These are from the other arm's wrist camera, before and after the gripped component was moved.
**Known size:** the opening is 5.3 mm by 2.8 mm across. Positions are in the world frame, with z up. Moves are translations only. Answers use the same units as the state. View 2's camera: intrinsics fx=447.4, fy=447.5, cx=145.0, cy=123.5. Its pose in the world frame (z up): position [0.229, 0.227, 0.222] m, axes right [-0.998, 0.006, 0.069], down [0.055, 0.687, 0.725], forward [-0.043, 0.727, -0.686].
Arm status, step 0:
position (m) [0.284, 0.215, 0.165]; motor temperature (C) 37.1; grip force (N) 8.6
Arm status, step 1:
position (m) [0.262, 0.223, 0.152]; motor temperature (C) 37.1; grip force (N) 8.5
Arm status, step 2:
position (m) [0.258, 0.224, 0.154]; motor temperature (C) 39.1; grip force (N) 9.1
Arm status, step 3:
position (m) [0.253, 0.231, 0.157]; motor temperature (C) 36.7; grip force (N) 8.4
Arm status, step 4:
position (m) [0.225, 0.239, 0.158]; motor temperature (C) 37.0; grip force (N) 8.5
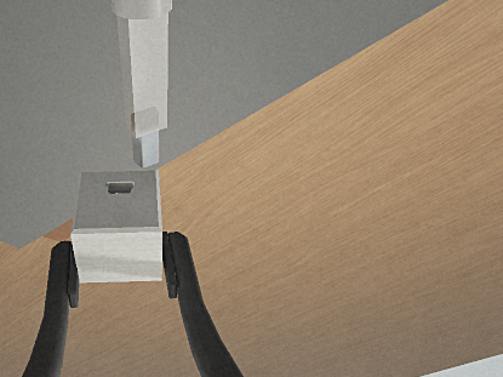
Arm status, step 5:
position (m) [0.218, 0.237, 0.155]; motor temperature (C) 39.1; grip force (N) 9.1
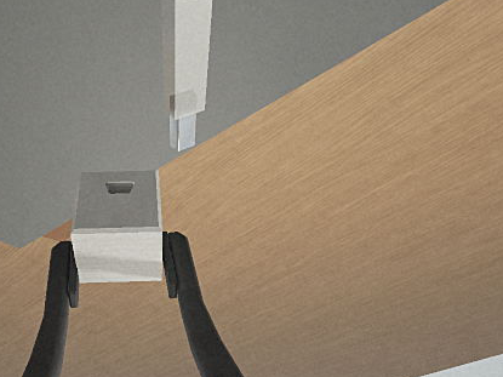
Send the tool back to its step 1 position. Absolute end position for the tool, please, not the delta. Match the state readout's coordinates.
[0.262, 0.223, 0.152]
